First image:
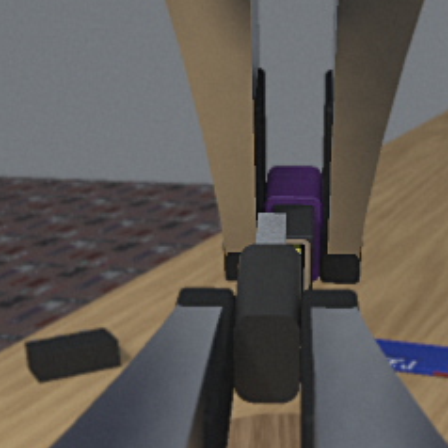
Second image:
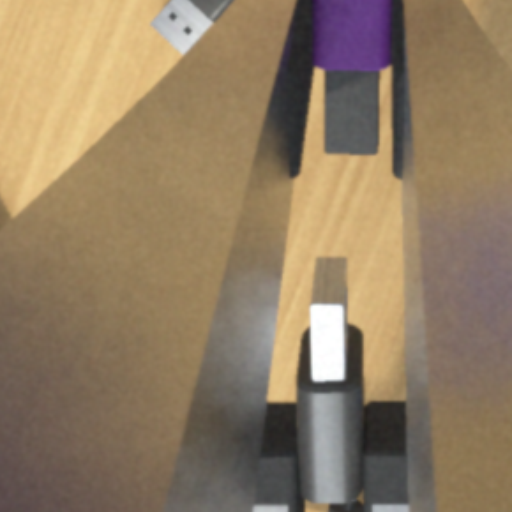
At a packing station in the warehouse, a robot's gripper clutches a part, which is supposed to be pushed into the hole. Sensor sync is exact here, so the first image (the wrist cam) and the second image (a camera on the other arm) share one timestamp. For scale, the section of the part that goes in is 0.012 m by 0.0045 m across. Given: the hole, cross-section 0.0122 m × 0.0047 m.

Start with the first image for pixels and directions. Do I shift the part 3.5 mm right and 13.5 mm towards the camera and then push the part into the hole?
Not yet. That move goes the wrong way. Tilt the part's rear end 3° towards the camera, pivoting on its tip. Shift the part 3.5 mm right and 13.5 mm away from the camera. Then slide it straight in.
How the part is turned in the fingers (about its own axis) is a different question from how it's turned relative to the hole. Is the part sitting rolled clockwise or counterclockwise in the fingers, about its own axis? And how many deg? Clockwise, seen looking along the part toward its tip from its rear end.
0°
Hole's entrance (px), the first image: [291, 274]
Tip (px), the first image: [272, 245]
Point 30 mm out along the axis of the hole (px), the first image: [286, 367]
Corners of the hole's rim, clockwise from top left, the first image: [278, 243], [304, 243], [303, 303], [277, 303]
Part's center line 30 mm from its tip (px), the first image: [267, 356]
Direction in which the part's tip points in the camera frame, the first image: [-0.01, -0.58, 0.82]
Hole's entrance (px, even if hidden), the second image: [352, 135]
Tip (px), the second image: [329, 279]
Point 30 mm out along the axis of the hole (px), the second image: [351, 316]
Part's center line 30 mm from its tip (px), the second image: [332, 457]
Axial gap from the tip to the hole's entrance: 15.7 mm
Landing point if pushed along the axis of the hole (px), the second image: [329, 173]
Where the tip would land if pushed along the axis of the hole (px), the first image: [275, 204]
